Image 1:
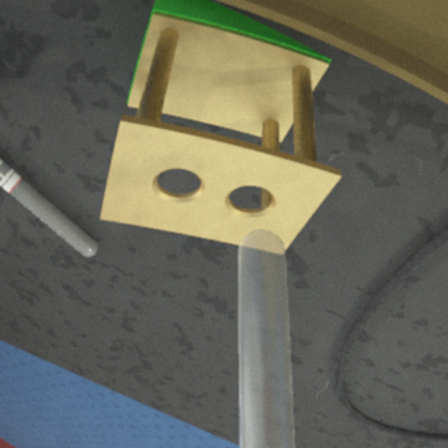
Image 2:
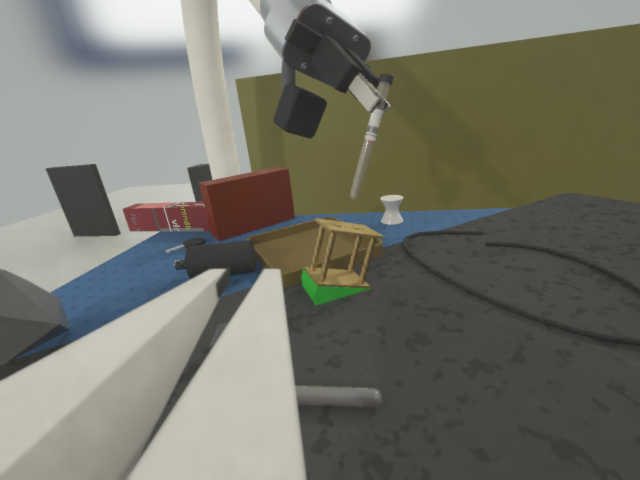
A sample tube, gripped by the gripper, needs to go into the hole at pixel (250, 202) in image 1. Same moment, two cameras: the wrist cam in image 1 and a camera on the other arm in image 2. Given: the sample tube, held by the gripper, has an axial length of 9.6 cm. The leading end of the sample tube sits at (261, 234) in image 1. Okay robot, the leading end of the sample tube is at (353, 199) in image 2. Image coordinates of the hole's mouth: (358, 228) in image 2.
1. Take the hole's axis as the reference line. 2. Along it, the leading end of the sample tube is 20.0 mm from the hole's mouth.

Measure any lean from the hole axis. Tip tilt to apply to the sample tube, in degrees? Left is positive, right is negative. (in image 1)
-2°
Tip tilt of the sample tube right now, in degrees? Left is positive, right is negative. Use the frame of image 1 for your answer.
+2°
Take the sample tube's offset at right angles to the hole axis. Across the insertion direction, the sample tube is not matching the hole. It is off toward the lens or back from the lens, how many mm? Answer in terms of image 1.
Toward the lens, 14 mm.
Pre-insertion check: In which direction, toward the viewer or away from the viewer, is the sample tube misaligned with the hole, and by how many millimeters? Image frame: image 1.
Toward the viewer, 14 mm
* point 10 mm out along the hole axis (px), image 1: (249, 236)
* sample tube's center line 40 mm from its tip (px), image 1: (267, 447)
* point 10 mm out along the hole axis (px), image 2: (361, 216)
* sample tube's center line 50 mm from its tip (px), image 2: (370, 138)
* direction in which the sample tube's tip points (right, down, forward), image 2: [-0.24, 0.94, 0.23]
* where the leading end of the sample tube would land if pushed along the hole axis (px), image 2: (347, 223)
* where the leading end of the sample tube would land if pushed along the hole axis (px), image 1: (262, 158)
